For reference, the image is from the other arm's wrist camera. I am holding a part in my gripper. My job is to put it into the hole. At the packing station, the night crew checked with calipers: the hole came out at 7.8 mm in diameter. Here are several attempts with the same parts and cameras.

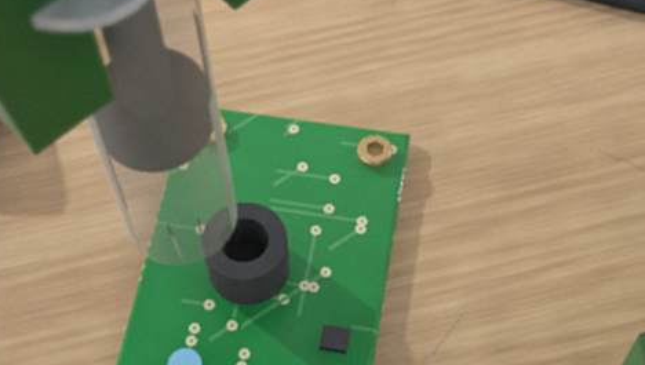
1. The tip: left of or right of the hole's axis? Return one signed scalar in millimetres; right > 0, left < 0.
-8

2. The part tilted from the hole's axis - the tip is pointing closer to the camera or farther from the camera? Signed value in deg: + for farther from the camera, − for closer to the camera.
0.0
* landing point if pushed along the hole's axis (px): (197, 275)

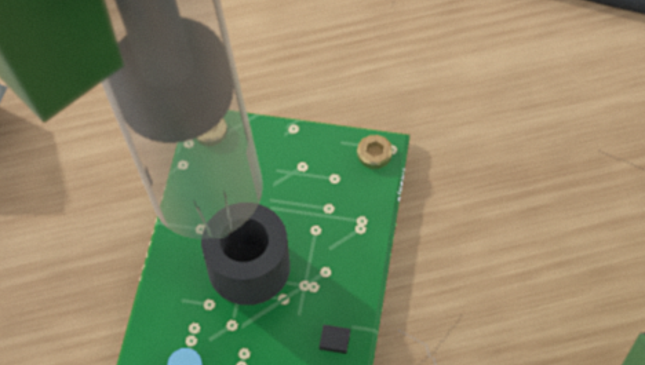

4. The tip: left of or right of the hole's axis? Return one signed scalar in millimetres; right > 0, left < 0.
-3
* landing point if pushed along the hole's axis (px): (225, 258)

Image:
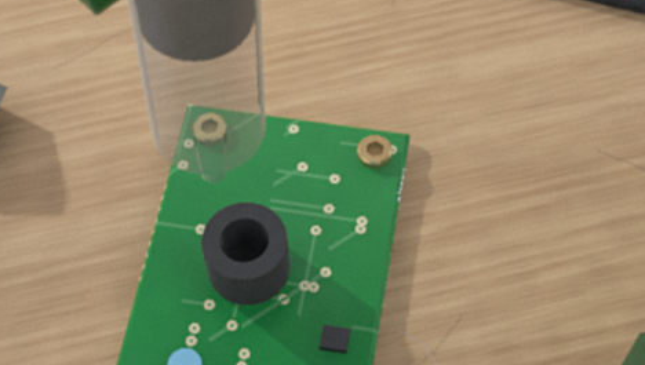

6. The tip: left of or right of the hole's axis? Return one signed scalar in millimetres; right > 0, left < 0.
-3

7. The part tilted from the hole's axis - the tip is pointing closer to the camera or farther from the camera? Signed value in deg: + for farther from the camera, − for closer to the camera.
-1.2
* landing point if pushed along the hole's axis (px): (223, 222)
